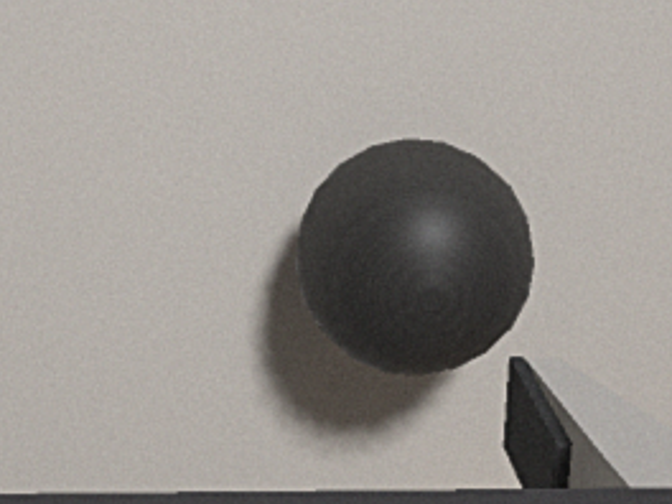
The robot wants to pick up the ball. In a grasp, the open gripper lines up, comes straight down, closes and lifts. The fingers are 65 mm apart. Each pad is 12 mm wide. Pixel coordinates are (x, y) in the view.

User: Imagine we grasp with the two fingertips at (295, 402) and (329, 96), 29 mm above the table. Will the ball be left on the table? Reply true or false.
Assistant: true
